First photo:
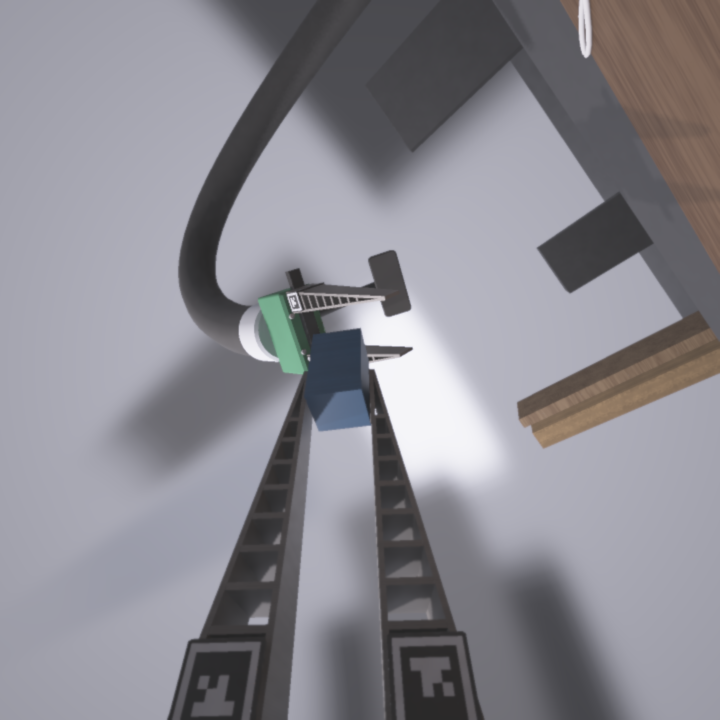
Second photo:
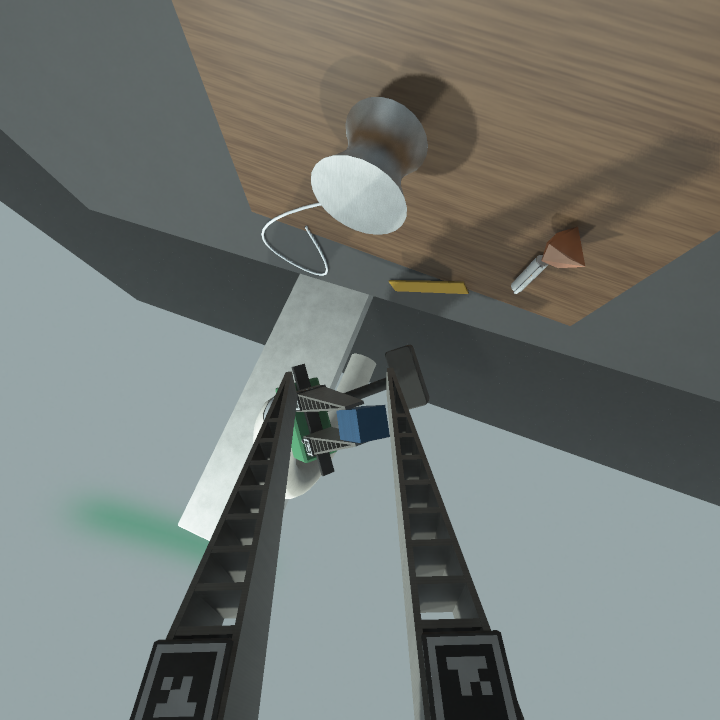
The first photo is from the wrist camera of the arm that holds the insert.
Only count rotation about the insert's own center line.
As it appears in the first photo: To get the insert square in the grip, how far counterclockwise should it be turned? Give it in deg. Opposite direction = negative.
-8
